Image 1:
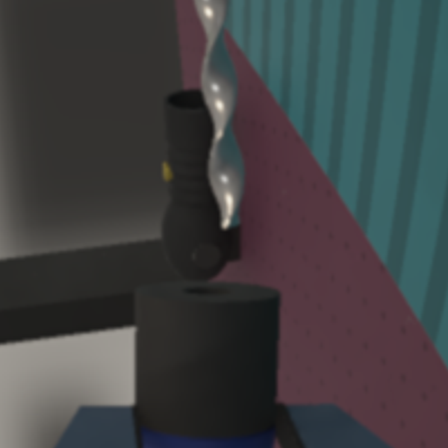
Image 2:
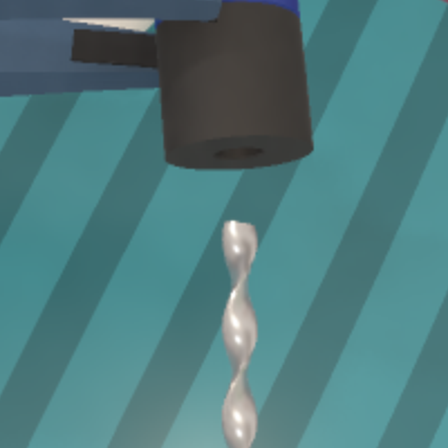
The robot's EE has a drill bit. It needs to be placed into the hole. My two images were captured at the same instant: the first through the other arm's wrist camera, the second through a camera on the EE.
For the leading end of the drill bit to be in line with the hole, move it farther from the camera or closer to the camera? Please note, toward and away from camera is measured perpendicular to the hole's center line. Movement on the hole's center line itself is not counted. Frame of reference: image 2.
Closer
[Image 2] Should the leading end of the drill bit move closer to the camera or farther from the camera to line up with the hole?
Closer
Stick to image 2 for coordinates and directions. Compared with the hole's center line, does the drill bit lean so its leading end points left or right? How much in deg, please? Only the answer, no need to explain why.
4° right
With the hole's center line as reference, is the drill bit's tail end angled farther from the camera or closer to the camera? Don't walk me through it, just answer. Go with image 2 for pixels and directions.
Closer
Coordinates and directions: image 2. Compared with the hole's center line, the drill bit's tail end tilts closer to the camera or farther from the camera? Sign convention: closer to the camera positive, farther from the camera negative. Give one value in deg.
6
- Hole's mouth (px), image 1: [208, 290]
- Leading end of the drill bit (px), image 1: [230, 224]
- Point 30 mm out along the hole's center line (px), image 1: [210, 61]
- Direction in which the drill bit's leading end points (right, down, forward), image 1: [0.10, 0.97, 0.22]
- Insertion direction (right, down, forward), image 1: [0.00, 0.99, 0.14]
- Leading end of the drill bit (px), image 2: [239, 224]
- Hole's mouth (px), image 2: [239, 154]
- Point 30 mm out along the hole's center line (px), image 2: [255, 388]
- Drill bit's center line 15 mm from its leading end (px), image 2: [240, 339]
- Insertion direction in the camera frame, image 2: [-0.06, -1.00, -0.06]
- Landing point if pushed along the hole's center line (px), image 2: [234, 159]
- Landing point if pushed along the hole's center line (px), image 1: [229, 290]
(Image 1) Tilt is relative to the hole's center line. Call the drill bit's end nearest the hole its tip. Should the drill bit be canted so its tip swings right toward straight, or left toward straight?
Left
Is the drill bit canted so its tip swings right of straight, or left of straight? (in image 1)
Right
